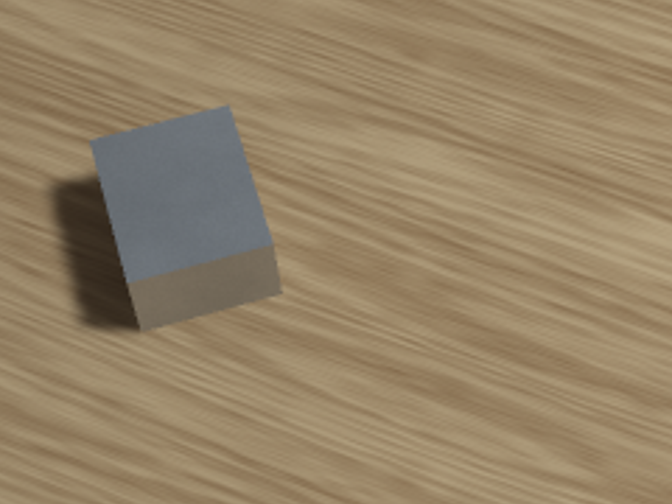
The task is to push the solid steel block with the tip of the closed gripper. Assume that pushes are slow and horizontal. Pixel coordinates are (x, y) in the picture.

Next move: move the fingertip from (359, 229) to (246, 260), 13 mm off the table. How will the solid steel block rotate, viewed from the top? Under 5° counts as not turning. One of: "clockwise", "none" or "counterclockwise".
clockwise
